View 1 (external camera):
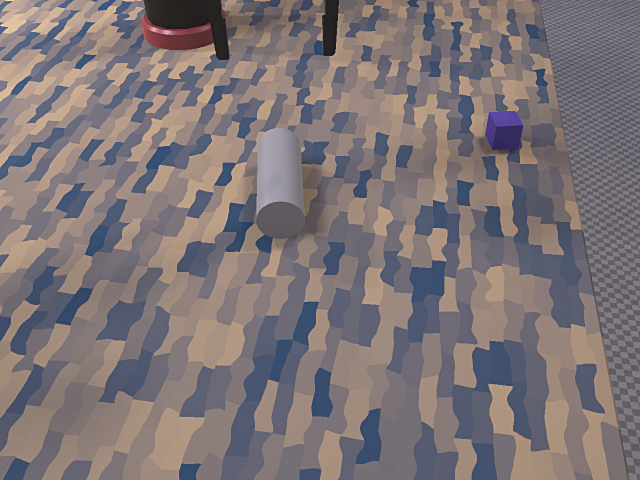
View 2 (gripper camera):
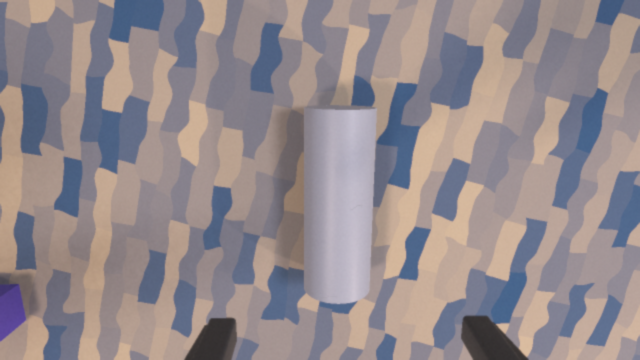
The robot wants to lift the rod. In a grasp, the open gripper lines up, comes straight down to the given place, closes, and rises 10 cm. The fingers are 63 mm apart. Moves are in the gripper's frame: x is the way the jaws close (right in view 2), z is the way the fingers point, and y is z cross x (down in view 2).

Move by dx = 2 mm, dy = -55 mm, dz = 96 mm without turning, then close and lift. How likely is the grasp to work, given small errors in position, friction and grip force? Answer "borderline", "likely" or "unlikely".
borderline
